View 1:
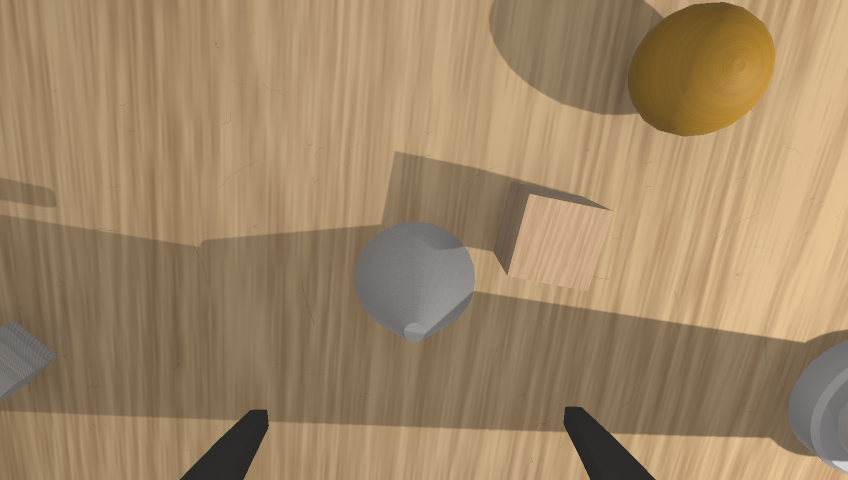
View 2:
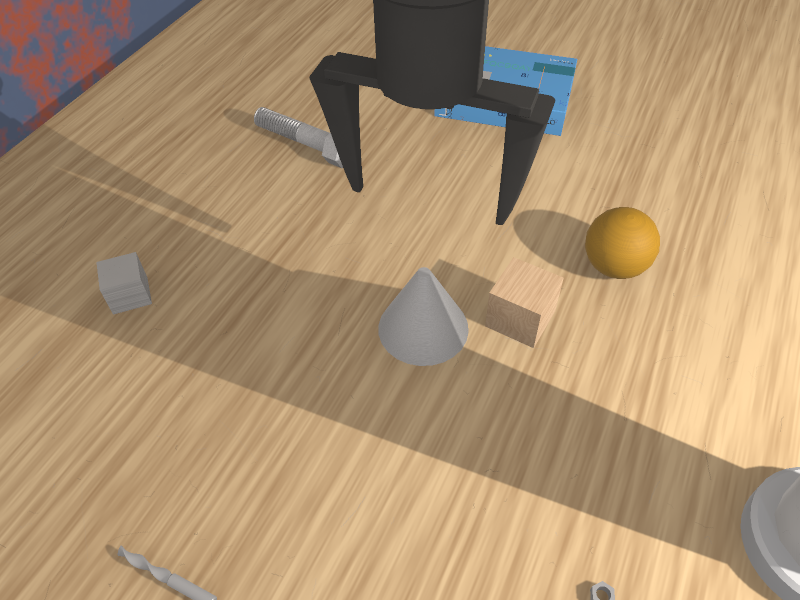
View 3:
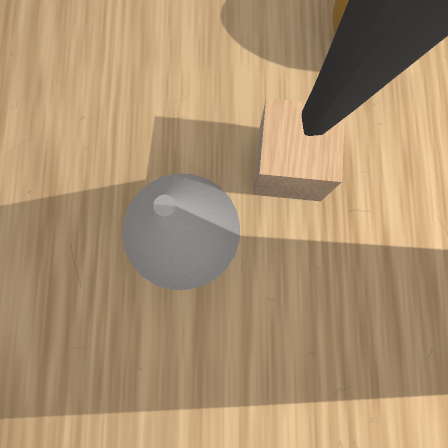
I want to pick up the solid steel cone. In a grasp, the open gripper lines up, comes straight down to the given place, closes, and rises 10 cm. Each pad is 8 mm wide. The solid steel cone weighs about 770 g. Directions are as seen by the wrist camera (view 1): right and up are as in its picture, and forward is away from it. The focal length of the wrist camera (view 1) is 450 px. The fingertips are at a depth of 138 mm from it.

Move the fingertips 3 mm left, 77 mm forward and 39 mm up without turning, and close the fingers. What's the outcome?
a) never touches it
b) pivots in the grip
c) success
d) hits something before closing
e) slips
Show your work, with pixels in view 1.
Open fingertips: (316, 273) and (507, 272)
Their height above the table: 45 mm
Way in: clear.
Between the pads: nothing. They close 2 mm to the side of it.
Answer: a

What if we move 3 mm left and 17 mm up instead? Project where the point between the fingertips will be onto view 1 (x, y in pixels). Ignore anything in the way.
(408, 360)

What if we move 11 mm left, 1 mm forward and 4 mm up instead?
(381, 402)

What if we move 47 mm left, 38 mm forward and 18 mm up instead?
(298, 333)
